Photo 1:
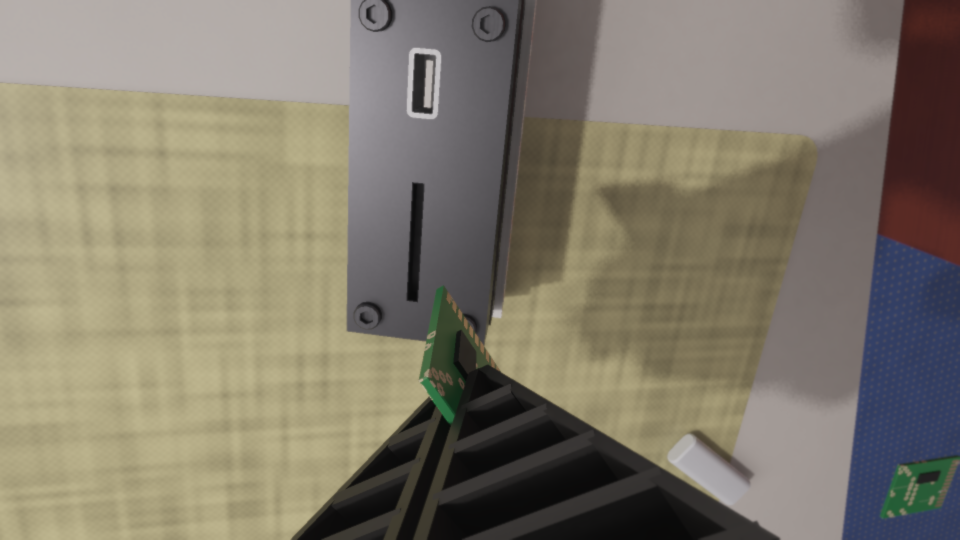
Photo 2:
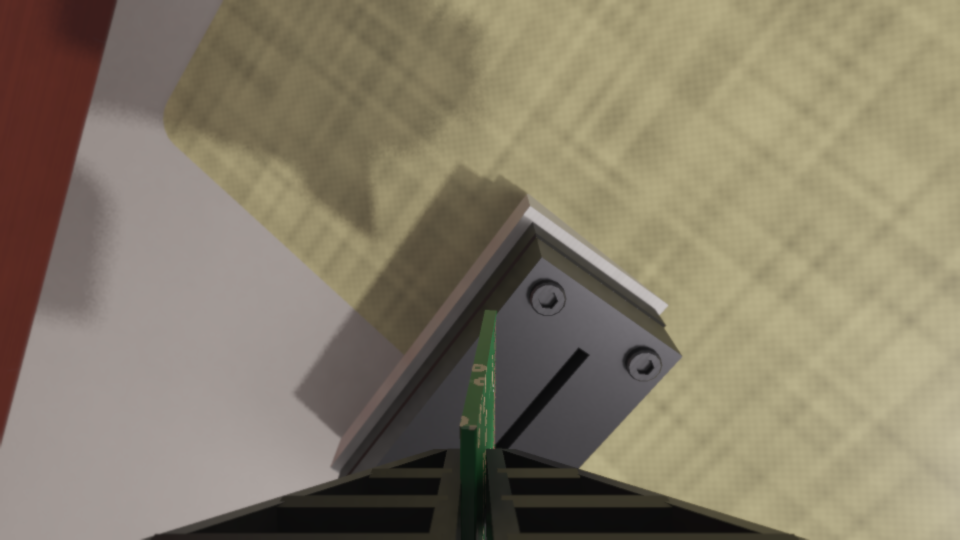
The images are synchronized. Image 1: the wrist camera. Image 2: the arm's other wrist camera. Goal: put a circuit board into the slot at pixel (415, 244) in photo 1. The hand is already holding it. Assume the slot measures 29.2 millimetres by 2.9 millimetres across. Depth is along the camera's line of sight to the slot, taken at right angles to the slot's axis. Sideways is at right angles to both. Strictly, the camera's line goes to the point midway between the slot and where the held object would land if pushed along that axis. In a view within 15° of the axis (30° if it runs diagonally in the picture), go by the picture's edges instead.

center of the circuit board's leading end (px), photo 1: (478, 344)
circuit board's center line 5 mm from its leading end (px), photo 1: (478, 357)
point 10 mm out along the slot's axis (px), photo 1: (406, 258)
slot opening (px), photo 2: (538, 404)
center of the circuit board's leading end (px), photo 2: (489, 398)
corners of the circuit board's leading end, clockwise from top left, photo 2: (485, 309), (496, 310), (494, 481), (483, 480)
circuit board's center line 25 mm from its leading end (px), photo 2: (474, 505)
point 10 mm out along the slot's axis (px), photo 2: (542, 433)
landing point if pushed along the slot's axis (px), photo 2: (489, 321)
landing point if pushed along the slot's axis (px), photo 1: (491, 288)
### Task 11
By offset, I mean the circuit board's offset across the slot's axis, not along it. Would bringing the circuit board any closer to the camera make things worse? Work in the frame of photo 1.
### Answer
No
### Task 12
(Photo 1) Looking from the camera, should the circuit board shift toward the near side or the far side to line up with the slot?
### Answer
Near side
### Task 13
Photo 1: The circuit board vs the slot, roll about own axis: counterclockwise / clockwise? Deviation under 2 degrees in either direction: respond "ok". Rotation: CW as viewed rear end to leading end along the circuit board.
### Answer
counterclockwise
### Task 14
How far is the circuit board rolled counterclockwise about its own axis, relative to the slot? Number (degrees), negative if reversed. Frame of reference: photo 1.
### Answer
+35.6
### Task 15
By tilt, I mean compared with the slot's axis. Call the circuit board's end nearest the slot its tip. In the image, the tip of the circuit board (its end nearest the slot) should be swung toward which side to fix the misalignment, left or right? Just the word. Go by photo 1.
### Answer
right
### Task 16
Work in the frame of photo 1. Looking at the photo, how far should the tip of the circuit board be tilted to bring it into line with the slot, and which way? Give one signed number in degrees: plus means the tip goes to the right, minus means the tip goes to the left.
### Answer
5.1°
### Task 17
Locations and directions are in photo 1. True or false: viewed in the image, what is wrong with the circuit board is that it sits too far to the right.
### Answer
True
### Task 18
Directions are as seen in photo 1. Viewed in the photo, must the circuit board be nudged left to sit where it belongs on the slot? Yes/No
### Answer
Yes
